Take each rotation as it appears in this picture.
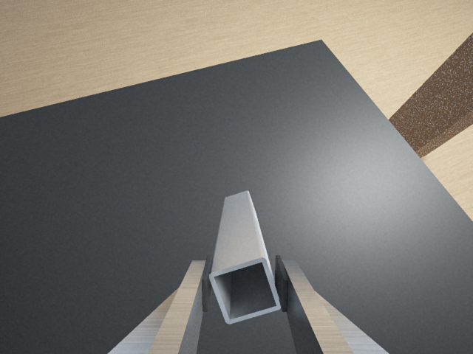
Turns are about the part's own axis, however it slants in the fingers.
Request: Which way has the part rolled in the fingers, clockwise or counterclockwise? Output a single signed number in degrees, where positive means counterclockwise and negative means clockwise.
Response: +18
